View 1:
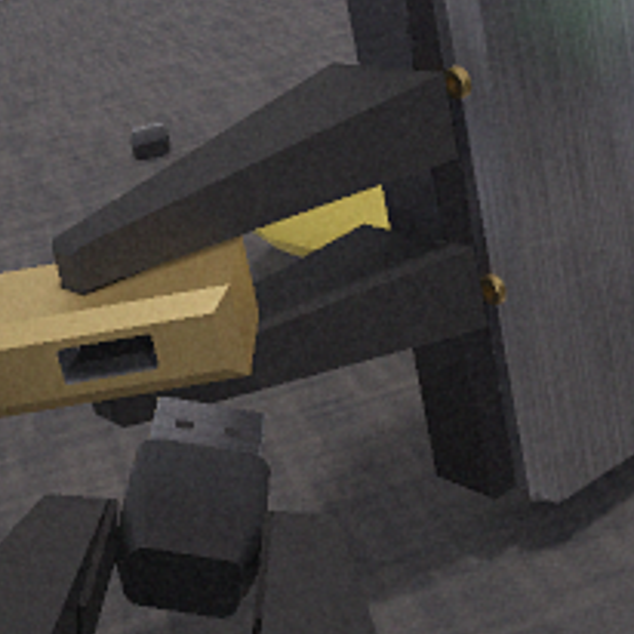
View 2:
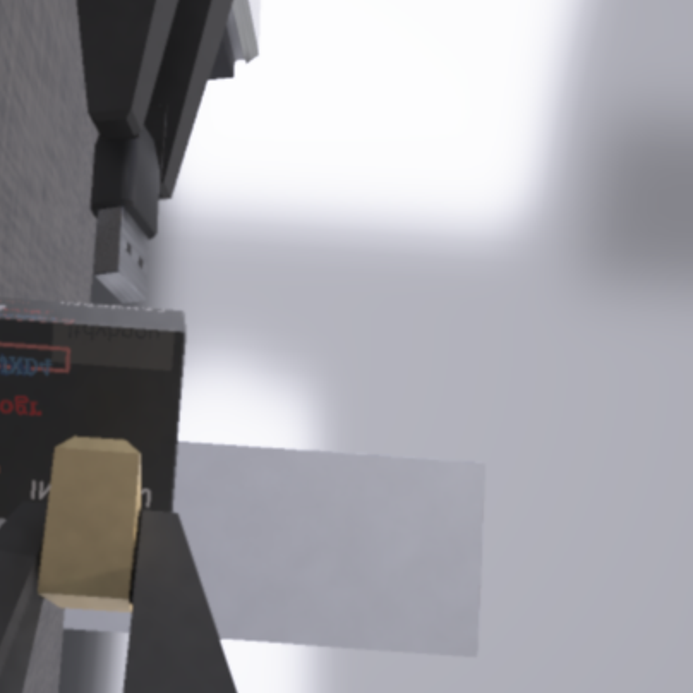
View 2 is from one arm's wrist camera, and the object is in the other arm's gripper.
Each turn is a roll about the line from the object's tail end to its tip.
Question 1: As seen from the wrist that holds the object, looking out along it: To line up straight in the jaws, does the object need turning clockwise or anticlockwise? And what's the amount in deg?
5.9° anticlockwise
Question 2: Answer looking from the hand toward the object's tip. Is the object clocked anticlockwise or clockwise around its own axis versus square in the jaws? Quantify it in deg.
5.9° clockwise
